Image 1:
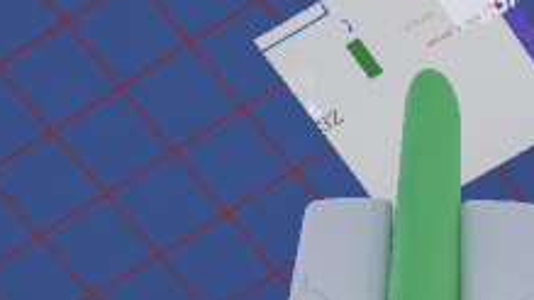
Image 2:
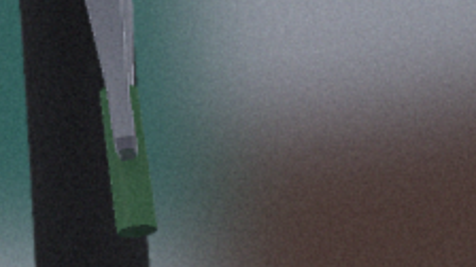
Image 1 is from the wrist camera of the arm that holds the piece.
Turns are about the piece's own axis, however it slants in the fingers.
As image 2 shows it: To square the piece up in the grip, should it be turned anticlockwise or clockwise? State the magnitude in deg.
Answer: 6° anticlockwise
